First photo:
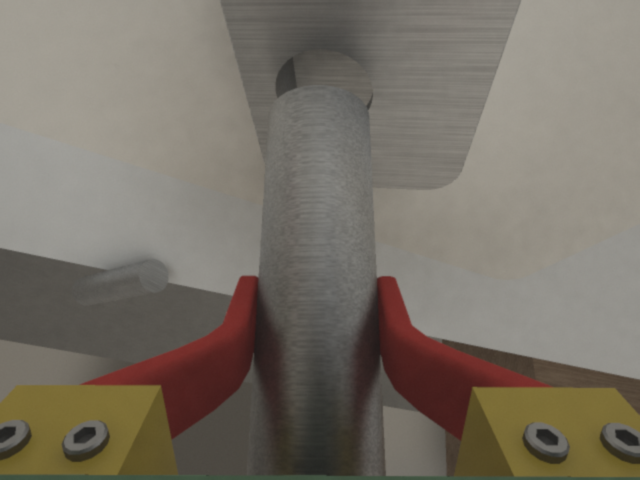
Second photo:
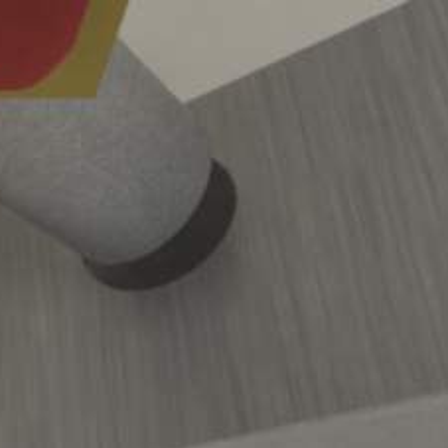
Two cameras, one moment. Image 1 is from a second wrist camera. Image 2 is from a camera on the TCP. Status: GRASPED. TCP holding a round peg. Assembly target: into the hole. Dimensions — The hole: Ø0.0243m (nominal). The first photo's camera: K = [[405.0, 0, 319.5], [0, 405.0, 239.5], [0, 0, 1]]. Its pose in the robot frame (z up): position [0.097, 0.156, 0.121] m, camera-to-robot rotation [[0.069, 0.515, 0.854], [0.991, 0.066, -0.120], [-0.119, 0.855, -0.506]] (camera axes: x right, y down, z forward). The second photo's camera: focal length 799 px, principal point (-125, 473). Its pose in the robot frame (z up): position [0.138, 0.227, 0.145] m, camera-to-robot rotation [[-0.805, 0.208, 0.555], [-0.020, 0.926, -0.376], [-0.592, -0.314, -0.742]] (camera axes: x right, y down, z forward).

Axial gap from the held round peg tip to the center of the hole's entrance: 9.2 mm
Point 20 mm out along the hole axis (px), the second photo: (104, 140)
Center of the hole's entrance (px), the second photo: (153, 220)
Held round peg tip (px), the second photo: (131, 185)
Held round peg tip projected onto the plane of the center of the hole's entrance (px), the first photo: (323, 94)
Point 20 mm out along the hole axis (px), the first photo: (313, 154)
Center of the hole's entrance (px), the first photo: (323, 94)
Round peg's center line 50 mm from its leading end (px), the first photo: (317, 336)
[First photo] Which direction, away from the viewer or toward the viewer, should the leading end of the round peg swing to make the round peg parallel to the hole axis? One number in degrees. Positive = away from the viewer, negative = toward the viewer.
9
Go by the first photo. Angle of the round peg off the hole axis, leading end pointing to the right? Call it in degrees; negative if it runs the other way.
-8
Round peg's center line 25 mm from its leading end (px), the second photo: (30, 103)
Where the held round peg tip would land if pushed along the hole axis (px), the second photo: (152, 220)
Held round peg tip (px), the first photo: (318, 120)
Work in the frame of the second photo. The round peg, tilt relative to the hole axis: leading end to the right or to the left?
Right
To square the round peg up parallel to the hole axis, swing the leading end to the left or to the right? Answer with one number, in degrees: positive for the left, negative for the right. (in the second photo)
12
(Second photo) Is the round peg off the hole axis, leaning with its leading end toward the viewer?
No
